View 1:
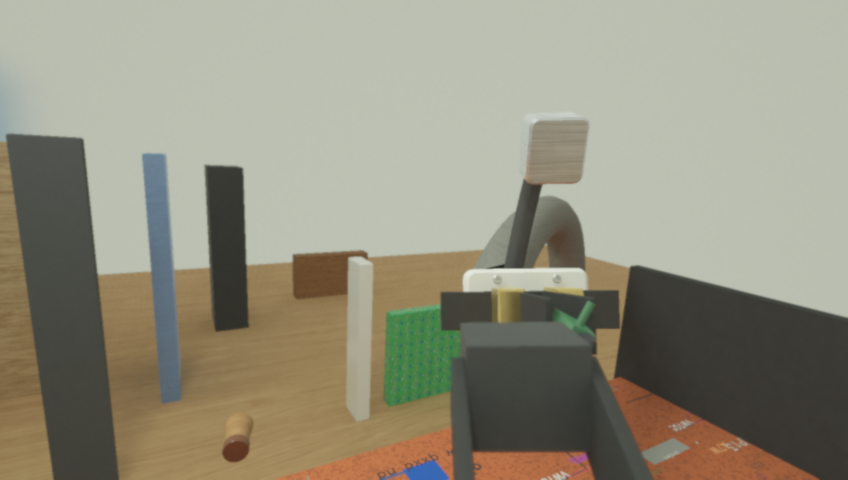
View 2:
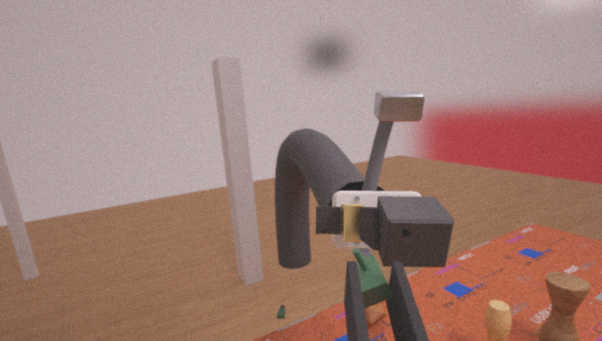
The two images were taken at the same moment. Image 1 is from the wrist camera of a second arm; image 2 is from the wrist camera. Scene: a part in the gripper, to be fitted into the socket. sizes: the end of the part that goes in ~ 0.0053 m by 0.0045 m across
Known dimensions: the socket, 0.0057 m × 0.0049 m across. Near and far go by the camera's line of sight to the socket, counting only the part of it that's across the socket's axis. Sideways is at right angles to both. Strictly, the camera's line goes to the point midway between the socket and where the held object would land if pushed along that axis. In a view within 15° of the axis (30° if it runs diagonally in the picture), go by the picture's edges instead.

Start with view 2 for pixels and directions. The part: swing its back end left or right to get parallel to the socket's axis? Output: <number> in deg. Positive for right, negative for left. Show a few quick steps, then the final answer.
Tip at (362, 250)
20 mm back along its center line: (369, 278)
If it were straight, that would be at (369, 278)
The difference has a component of 0.0 px left
At about 2.5 px/mm, that's 0.0 / 2.5 = 0.0 mm
Its back end leans asin(0.0 / 20) = 0° that way
=> 0
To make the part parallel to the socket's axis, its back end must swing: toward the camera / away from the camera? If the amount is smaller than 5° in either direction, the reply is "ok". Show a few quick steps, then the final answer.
Tip at (362, 250)
20 mm back along its center line: (369, 278)
If it were straight, that would be at (369, 278)
The difference has a component of 0.0 px away from the camera
At about 2.06 px/mm, that's 0.0 / 2.06 = 0.0 mm
Its back end leans asin(0.0 / 20) = 0° that way
=> ok
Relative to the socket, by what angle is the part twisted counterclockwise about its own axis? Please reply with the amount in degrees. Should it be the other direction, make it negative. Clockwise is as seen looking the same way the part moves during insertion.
29
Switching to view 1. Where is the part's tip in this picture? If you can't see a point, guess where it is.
(591, 344)
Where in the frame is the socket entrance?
(532, 343)
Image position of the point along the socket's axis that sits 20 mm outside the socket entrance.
(520, 328)
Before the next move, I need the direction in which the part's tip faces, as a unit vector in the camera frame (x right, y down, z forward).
[-0.02, 0.07, -1.00]
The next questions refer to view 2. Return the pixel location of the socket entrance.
(405, 233)
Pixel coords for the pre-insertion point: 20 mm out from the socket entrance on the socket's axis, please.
(418, 258)
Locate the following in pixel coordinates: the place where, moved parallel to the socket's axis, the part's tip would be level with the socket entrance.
(359, 238)
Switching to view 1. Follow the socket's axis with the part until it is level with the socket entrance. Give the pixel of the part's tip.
(601, 353)
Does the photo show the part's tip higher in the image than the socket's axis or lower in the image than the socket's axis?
lower
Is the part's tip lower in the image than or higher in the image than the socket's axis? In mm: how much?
lower, 2.8 mm
